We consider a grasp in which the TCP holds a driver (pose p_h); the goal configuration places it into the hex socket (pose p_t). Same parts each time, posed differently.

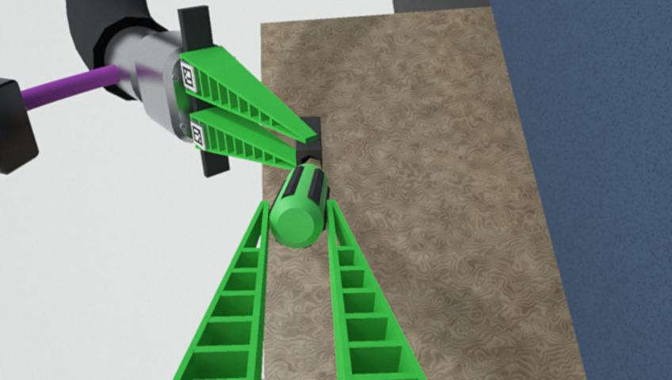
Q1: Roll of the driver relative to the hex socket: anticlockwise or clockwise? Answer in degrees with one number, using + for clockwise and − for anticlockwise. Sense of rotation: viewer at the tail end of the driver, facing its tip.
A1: -12
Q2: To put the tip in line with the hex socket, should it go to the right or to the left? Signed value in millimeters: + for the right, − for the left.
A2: -1.9
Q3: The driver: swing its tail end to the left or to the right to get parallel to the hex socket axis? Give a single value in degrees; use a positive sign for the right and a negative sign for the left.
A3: 4
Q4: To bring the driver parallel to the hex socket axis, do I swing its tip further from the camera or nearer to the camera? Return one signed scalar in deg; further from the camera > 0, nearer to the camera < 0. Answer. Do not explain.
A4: -16
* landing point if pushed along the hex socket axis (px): [312, 164]
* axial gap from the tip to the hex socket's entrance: 2.1 mm

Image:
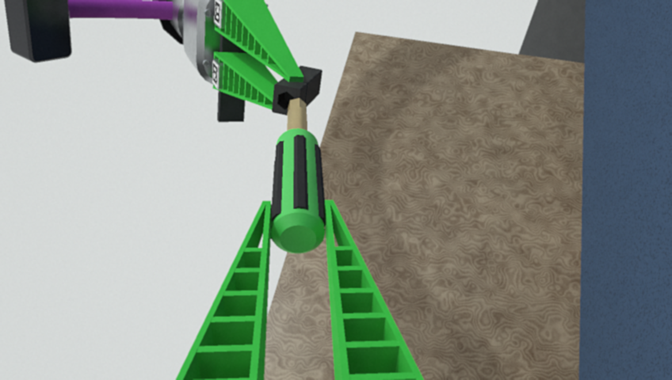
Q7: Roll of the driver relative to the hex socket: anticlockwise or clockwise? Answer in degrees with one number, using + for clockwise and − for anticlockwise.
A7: 9
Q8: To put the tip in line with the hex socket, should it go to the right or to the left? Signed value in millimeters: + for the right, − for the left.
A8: -7.3
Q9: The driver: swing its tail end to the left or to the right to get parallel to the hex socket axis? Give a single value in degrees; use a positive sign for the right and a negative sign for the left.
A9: -16
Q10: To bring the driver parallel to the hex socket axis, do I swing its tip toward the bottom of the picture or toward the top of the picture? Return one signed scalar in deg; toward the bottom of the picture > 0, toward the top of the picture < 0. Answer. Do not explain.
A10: 10
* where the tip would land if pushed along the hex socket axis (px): [299, 103]
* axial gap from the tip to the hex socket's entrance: 5.0 mm

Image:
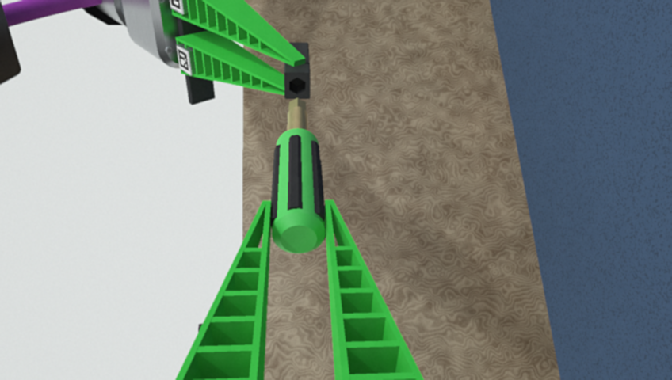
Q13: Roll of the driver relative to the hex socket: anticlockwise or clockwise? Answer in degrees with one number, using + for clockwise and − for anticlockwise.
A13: 0
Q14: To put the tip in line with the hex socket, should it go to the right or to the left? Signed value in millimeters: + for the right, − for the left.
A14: 0.0
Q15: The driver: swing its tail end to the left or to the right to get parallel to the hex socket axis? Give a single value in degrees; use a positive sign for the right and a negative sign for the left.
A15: 0
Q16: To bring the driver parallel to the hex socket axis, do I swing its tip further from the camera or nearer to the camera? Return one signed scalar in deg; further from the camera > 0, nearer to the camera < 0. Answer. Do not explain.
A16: 0
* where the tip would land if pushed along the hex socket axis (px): [297, 86]
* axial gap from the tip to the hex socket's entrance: 23.5 mm

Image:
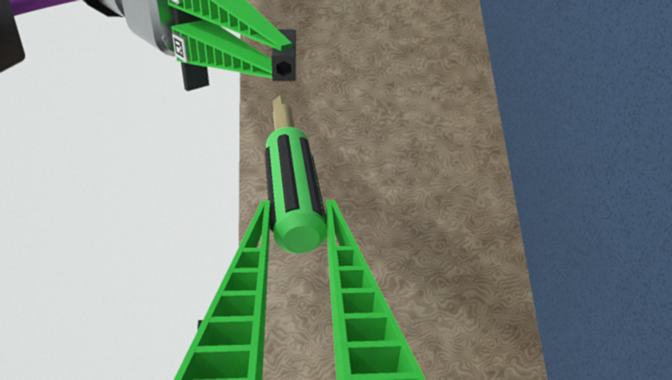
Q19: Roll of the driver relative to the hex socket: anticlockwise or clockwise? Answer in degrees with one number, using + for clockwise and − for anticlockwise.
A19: -8
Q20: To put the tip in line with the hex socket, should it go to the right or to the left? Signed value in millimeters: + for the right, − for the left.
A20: 0.3
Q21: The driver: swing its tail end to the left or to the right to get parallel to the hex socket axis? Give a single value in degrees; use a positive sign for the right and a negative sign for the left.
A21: -5
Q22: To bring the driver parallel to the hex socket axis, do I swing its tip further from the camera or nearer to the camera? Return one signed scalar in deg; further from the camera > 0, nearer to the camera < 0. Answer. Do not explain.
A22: 1
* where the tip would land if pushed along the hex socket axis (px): [283, 65]
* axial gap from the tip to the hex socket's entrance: 48.3 mm
